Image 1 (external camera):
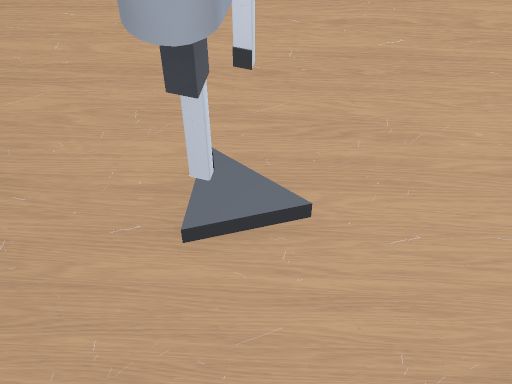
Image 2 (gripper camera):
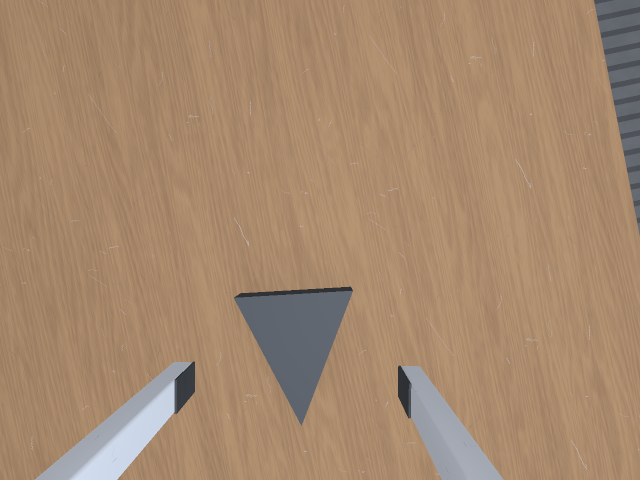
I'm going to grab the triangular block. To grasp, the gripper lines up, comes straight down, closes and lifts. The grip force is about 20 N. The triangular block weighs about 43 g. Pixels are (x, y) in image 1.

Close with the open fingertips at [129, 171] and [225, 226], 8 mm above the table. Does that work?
No.
